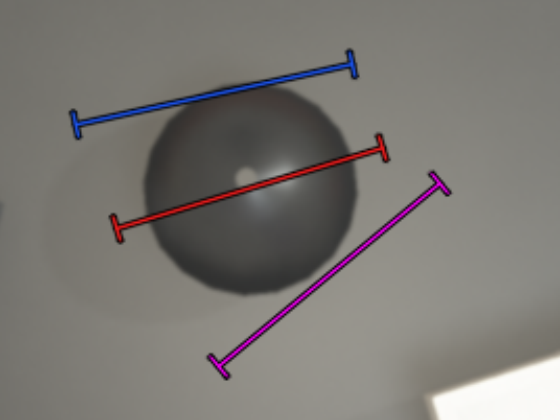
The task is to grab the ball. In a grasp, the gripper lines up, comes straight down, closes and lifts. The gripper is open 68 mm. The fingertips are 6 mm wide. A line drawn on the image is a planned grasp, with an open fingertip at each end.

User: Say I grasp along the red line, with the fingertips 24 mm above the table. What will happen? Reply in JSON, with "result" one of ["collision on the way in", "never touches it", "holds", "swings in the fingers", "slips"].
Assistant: {"result": "holds"}
